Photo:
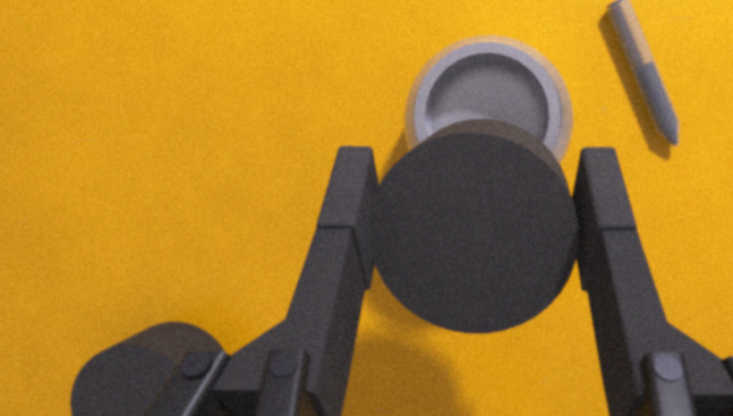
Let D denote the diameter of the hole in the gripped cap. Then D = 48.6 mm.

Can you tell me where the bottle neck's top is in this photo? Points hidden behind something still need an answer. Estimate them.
(486, 116)
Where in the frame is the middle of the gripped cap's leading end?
(482, 205)
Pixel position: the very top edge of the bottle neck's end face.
(486, 41)
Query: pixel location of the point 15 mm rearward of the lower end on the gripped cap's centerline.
(477, 220)
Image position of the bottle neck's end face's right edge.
(559, 115)
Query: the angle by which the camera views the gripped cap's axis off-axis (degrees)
17
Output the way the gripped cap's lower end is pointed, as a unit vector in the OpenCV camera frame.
[0.11, -0.25, 0.96]
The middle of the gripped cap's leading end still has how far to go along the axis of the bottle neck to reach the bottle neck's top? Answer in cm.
Hard to tell from nearly end-on: probably 0.50 to 2.20 cm. A side view would help.
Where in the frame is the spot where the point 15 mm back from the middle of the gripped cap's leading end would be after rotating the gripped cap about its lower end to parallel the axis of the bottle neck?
(480, 210)
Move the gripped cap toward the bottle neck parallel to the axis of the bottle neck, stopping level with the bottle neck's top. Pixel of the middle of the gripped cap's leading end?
(483, 201)
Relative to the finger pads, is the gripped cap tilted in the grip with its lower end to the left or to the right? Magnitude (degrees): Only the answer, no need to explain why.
6° right
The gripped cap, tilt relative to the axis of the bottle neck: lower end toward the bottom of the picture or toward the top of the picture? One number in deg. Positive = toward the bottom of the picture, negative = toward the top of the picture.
-10
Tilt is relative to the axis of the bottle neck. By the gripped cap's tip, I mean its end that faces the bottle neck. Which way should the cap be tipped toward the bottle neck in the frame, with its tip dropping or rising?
dropping
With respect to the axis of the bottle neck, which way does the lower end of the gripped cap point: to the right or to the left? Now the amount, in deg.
4° right
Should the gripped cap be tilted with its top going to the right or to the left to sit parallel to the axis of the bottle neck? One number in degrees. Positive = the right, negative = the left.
+4
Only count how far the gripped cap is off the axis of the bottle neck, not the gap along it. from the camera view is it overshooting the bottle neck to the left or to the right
to the left
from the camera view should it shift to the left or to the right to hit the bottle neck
to the right
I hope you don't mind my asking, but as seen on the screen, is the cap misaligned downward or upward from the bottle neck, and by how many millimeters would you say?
Downward, 27.3 mm
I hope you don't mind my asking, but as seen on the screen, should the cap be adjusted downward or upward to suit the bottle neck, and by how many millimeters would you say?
Upward, 27.3 mm
